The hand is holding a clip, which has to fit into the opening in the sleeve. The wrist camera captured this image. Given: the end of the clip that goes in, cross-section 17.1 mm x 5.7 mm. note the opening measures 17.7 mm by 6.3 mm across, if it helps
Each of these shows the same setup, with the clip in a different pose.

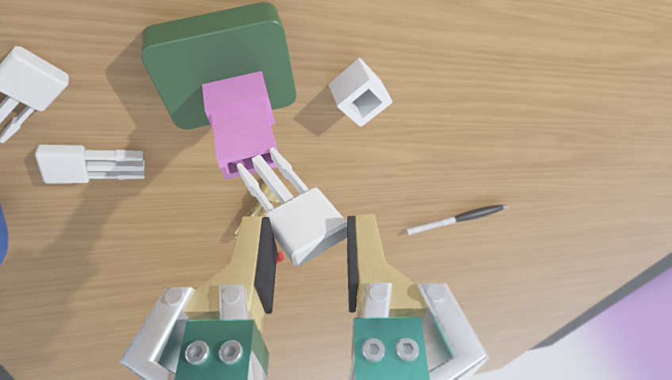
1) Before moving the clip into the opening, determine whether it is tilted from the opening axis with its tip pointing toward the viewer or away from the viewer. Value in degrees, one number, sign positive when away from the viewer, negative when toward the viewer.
3
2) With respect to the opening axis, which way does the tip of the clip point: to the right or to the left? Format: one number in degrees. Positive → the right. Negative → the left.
-19
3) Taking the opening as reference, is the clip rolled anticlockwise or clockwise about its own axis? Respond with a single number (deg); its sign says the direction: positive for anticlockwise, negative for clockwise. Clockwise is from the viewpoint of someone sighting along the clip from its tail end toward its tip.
-2
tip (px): x=256, y=161
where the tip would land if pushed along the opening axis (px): x=255, y=156

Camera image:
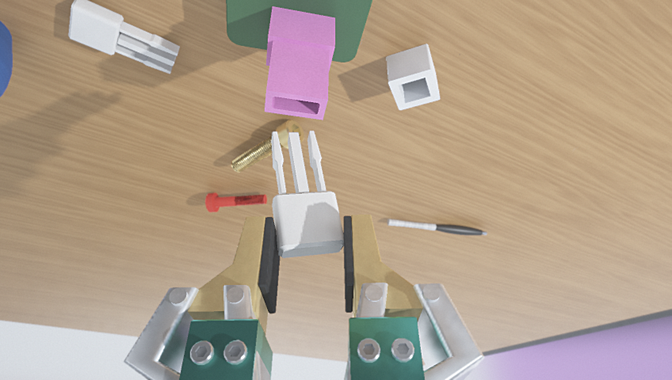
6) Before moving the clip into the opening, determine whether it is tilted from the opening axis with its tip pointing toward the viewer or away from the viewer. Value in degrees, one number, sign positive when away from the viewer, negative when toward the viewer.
-1
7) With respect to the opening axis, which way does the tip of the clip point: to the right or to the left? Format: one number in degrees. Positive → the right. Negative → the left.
-11
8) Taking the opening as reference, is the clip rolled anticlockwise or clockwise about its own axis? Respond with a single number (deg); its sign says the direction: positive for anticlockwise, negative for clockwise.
0
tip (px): x=292, y=136
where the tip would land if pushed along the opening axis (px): x=294, y=115

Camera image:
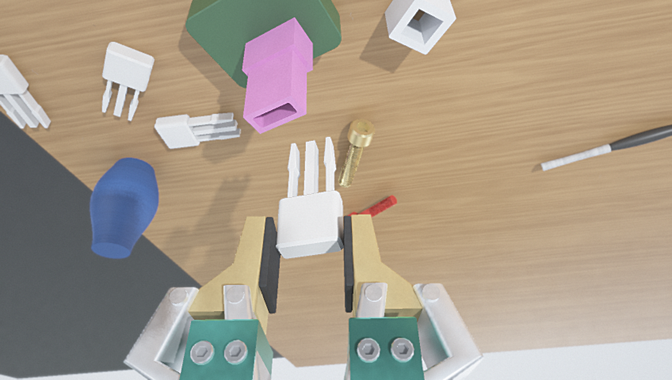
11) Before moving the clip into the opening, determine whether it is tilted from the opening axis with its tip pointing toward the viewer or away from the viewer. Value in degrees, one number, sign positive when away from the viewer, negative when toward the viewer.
4
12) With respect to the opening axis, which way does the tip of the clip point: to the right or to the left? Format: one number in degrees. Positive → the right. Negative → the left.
2
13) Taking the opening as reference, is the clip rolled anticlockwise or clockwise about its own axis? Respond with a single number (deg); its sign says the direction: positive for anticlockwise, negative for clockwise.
-15
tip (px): x=312, y=145
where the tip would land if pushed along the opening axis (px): x=312, y=120

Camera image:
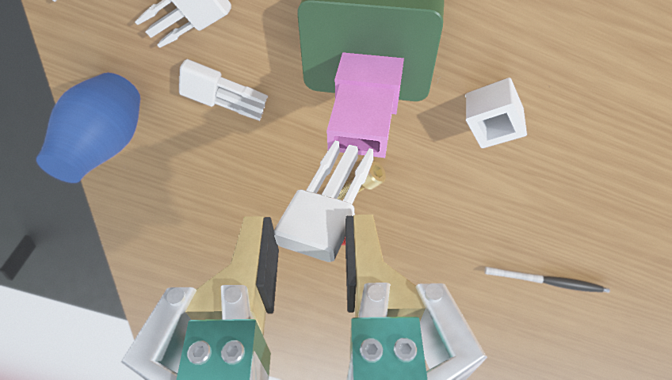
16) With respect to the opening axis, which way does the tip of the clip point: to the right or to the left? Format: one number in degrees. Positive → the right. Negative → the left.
12
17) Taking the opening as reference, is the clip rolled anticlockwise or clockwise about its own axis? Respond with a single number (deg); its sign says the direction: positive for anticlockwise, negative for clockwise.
4
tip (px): x=353, y=150
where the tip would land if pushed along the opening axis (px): x=354, y=146

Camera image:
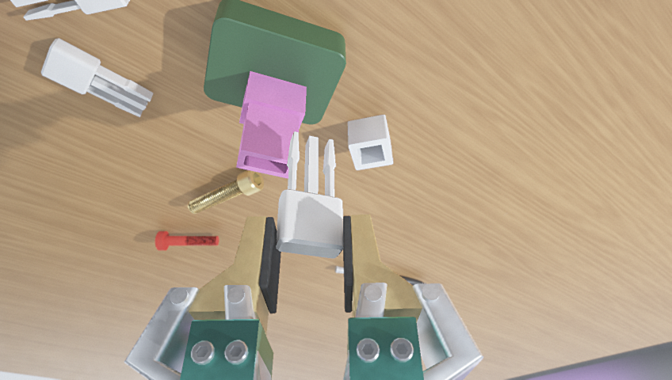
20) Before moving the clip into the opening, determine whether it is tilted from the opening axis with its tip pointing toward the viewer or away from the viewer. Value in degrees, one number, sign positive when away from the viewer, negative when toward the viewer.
-2
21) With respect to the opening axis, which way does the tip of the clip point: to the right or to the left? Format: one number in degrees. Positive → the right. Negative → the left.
-1
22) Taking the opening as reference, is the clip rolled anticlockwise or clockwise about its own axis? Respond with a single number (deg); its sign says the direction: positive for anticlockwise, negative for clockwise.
1
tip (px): x=311, y=140
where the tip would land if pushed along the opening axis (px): x=311, y=139

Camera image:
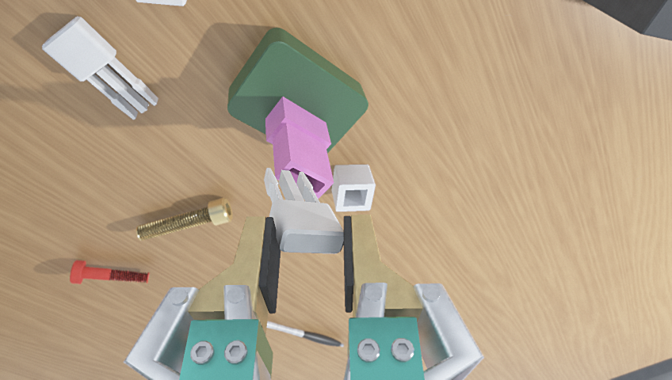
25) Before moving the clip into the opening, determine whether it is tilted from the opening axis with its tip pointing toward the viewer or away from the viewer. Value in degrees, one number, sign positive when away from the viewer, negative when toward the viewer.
11
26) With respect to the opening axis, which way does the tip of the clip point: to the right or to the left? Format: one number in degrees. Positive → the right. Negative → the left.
-10
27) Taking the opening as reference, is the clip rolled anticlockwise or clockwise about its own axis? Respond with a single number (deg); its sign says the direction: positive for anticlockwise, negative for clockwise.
20
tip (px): x=283, y=176
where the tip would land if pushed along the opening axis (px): x=283, y=171

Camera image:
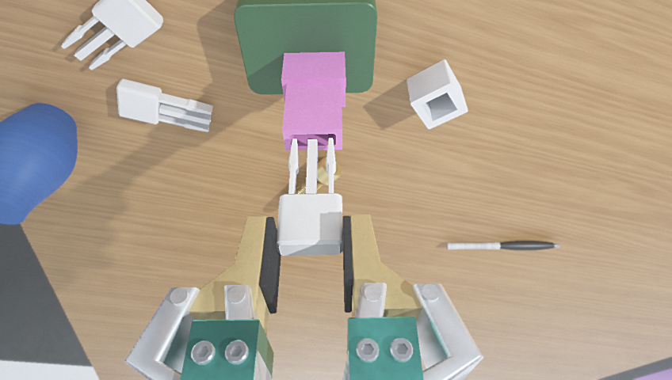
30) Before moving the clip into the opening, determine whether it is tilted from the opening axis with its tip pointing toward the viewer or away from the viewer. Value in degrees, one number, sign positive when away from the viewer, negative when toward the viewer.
0
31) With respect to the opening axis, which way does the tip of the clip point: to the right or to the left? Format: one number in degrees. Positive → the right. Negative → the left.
0
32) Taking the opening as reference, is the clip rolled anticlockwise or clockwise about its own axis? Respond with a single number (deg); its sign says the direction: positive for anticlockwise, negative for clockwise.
0
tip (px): x=313, y=143
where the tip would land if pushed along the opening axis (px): x=313, y=140

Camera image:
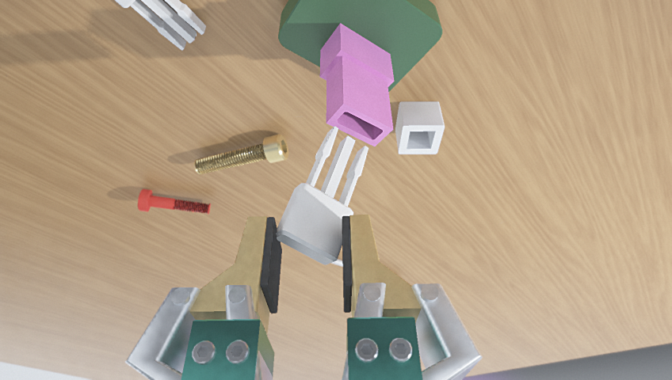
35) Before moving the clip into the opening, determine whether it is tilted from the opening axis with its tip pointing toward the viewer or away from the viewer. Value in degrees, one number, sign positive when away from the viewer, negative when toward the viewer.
-4
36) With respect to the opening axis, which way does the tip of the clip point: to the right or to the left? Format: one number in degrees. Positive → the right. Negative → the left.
19
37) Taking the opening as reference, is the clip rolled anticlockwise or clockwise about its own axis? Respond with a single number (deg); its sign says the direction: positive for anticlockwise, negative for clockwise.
3
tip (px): x=348, y=140
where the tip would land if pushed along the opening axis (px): x=347, y=133
